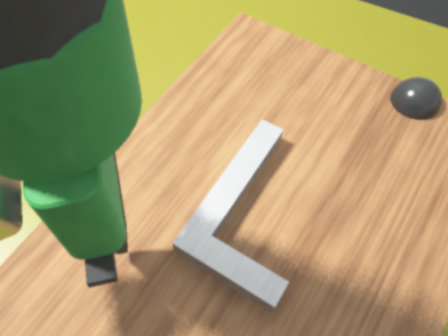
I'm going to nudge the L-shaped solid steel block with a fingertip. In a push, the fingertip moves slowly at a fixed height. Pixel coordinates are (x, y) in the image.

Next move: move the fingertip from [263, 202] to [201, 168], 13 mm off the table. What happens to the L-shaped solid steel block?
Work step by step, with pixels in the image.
In the image, it goes mostly left.
The center of mass is at [234, 212].
The push's line passes above the center of mass.
Pushing left, above the center of mass, turns it counterclockwise.
Answer: It slides, and turns counterclockwise by about 30° (seen from above).
